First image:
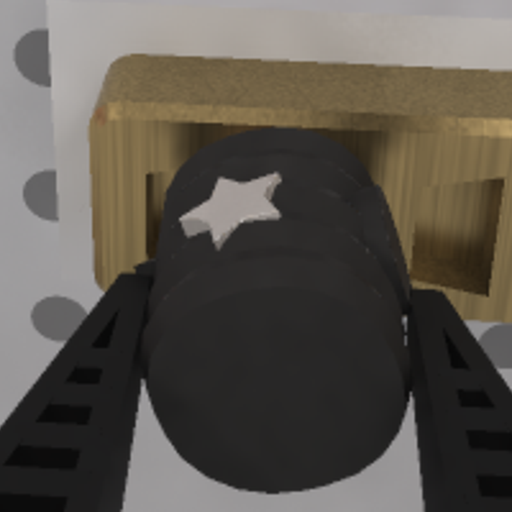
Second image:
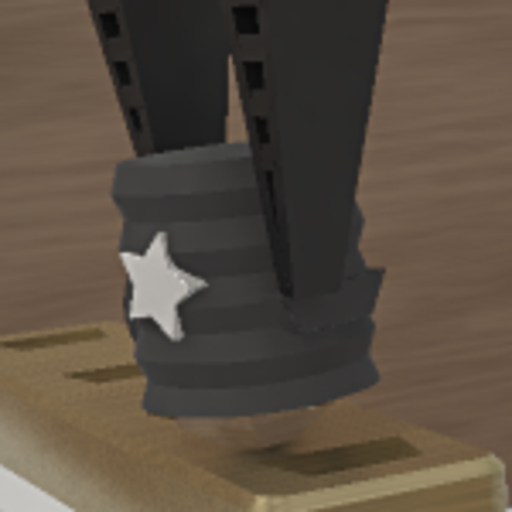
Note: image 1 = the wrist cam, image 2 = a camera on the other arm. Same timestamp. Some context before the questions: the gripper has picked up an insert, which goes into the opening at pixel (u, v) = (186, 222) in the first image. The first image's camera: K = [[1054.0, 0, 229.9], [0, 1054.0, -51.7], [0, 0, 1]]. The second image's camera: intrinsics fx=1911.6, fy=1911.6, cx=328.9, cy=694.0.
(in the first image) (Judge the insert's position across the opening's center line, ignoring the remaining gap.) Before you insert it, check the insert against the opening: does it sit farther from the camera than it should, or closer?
Closer
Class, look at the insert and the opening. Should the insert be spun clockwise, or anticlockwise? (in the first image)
clockwise
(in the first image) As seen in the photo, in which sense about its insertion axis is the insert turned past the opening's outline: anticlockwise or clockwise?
anticlockwise
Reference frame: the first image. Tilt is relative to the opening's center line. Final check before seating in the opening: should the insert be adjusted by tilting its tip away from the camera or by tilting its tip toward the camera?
It should be adjusted by tilting its tip 2° toward the camera.
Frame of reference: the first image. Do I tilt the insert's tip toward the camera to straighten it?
Yes.
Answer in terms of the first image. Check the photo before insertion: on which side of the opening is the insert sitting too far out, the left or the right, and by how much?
The right, 14.1 mm
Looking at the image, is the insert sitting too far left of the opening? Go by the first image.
No
